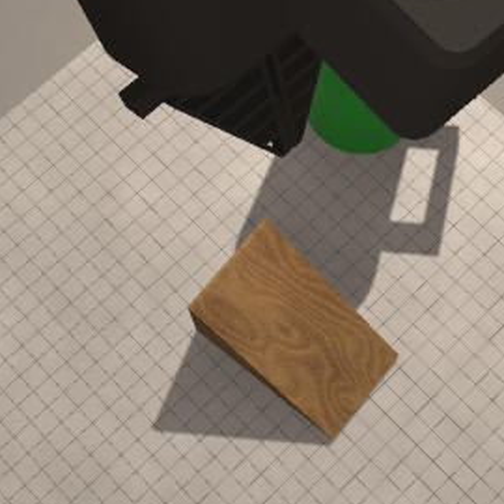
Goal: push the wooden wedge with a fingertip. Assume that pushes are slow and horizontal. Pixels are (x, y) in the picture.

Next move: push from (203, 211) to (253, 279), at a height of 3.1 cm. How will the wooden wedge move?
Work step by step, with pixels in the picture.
In the picture, it goes mostly down.
The center of mass is at (277, 319). Projected to the push's height, it's at (278, 313).
The push's line passes through the center of mass.
Pushing down, through the center of mass, slides it with almost no turn.
Answer: It slides along with almost no turn.
